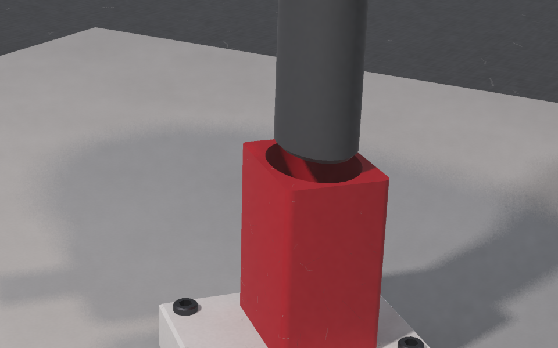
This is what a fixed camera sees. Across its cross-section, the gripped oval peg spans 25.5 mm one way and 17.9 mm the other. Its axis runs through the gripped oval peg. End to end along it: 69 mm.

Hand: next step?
It's lined up and straight, so slide it straight in.
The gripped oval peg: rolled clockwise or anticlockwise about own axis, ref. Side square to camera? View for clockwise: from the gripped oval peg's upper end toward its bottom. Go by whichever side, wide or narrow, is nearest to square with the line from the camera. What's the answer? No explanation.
Anticlockwise
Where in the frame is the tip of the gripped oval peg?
[315, 146]
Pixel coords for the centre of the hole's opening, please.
[313, 160]
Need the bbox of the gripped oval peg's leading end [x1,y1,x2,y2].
[279, 129, 353, 163]
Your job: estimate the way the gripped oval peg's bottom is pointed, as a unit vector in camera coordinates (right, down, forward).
[-0.03, 0.93, 0.36]
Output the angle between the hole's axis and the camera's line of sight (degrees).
69.5
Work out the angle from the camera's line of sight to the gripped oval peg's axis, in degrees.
70.4
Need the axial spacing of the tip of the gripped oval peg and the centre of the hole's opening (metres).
0.0034
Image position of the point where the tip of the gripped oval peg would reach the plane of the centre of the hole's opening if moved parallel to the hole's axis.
[314, 160]
